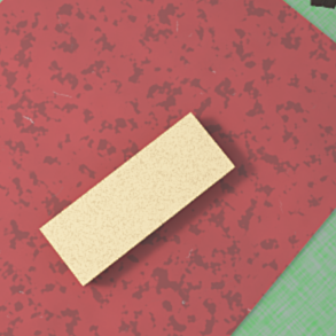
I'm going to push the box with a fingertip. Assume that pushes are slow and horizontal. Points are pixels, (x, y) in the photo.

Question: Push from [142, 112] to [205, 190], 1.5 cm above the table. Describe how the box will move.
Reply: It slides, and turns clockwise by about 40° (seen from above).
